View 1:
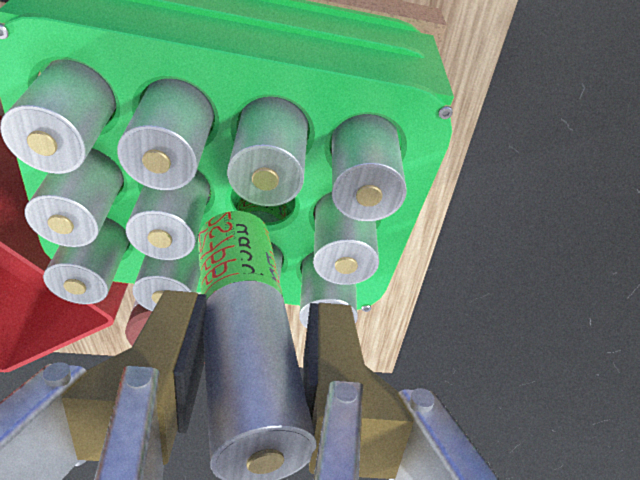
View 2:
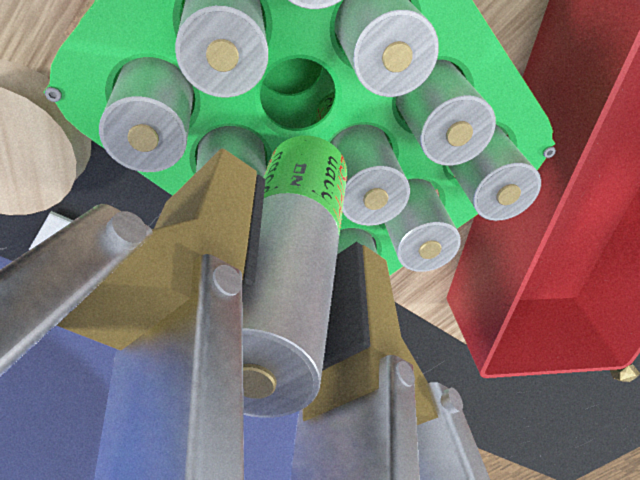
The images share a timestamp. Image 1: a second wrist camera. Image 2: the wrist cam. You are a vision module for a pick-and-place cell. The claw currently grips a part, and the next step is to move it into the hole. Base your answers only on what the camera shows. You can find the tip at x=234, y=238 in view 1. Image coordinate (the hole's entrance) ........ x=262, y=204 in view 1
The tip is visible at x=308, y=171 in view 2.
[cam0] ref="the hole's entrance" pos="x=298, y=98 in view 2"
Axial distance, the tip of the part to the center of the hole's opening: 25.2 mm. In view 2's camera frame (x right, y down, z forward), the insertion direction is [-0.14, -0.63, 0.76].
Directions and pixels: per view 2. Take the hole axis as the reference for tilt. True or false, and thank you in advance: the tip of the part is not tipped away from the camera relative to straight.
False
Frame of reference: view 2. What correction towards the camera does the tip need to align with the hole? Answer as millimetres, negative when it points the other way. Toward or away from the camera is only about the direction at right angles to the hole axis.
9.2
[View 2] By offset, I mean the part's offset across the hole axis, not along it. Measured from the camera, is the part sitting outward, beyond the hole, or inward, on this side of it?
Outward
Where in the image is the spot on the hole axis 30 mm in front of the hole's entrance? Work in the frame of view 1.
x=252, y=268
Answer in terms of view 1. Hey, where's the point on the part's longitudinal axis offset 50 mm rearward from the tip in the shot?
x=253, y=375
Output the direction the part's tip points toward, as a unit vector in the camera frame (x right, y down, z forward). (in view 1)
[-0.21, -0.62, 0.76]
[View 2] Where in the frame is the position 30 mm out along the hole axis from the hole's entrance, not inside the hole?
x=311, y=148
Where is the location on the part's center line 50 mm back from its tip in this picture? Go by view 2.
x=275, y=294
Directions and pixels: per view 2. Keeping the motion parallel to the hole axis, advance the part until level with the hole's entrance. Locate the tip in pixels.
x=298, y=127
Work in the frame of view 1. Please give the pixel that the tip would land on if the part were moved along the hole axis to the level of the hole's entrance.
x=244, y=186
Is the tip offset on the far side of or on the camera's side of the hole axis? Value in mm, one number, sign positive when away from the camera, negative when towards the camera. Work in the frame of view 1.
-6.3
